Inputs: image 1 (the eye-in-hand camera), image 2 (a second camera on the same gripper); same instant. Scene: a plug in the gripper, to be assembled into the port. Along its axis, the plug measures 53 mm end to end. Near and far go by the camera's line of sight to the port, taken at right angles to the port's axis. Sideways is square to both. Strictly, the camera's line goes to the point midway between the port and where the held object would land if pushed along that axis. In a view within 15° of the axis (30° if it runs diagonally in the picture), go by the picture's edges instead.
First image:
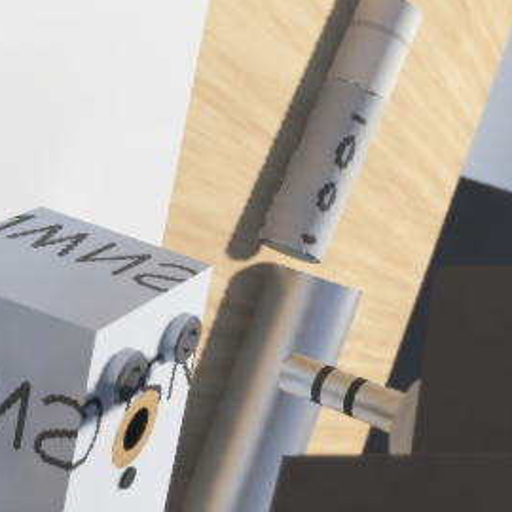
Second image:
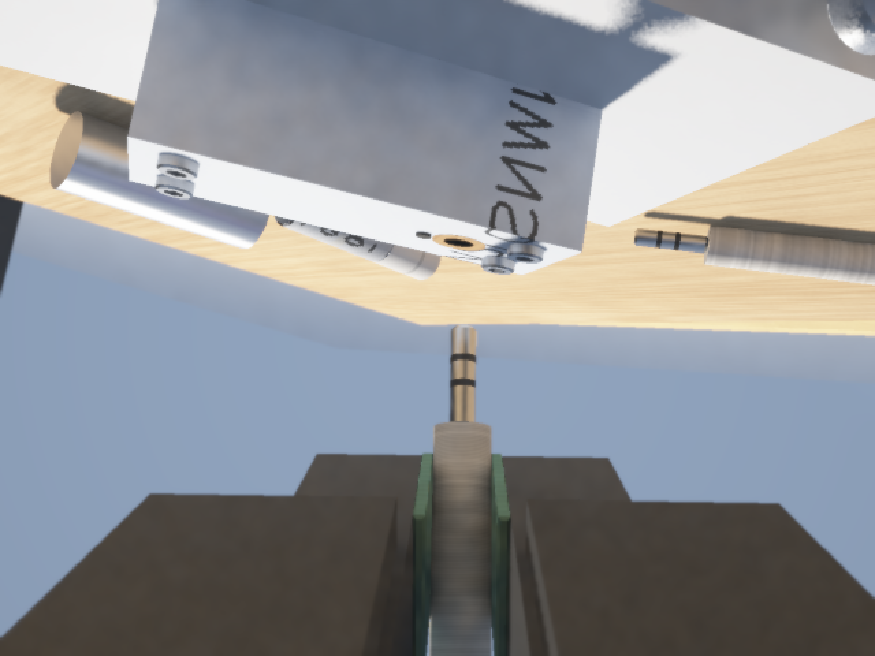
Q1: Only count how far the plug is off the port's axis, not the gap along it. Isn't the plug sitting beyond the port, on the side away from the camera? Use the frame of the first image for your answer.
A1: Yes
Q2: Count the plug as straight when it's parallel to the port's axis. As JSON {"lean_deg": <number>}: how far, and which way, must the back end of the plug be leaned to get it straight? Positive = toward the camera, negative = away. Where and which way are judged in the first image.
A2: {"lean_deg": -12}
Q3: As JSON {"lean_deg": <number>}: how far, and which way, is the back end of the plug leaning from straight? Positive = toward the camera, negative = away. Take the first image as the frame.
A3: {"lean_deg": 12}
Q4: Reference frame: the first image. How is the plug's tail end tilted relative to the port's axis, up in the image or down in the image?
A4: down
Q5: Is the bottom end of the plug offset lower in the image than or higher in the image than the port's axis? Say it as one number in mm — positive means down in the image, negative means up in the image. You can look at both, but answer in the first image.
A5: -9.1
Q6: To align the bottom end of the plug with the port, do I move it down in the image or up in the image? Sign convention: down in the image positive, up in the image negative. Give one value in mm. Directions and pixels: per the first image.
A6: +9.1
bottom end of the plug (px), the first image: (285, 369)
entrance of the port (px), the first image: (135, 428)
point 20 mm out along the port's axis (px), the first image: (341, 506)
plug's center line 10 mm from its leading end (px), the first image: (375, 404)
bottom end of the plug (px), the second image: (463, 327)
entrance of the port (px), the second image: (458, 242)
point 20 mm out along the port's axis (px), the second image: (433, 396)
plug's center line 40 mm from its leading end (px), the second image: (460, 634)
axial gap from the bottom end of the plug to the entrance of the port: 9.1 mm
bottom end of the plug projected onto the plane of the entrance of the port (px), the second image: (473, 263)
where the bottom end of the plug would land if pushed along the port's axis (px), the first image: (198, 338)
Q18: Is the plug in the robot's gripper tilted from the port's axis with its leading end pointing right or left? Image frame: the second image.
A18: left
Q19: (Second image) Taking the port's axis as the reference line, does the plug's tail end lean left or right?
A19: right
